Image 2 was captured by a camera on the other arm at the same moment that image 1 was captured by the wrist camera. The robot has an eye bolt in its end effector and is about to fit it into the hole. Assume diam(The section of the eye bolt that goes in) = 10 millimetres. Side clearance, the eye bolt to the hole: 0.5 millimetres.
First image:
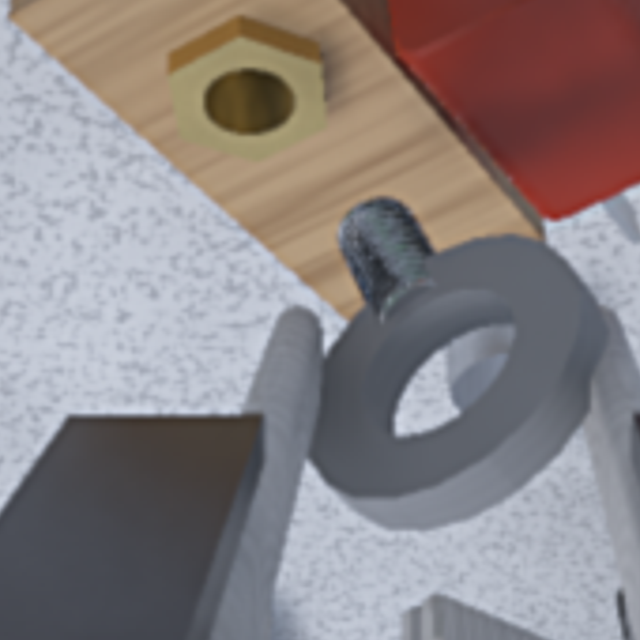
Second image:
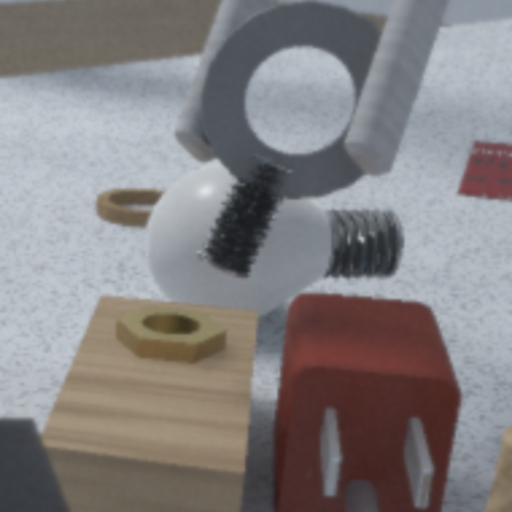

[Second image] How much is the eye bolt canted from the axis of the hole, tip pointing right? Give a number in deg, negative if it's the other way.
-19
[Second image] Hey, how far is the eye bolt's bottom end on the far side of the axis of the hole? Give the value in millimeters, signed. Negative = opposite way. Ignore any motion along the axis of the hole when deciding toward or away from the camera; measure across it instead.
-13.0
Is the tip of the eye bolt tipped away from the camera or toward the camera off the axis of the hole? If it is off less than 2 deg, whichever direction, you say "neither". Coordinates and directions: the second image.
toward
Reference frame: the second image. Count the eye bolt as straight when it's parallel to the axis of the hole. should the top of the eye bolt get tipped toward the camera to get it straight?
yes
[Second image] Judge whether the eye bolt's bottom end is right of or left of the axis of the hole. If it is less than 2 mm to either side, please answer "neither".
right
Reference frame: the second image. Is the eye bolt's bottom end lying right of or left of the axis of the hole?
right
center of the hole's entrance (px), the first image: (249, 102)
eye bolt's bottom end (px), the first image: (377, 231)
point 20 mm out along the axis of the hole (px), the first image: (254, 227)
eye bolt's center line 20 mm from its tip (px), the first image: (423, 320)
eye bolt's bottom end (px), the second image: (222, 267)
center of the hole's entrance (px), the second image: (171, 324)
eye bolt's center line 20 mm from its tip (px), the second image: (272, 161)
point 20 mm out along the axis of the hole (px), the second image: (180, 222)
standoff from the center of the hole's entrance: 16.2 mm
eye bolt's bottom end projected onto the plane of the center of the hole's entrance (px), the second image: (213, 353)
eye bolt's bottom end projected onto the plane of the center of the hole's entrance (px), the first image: (366, 134)
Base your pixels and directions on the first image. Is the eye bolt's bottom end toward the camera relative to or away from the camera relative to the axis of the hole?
away
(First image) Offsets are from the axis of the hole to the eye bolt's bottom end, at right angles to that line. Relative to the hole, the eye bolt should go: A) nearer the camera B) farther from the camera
A
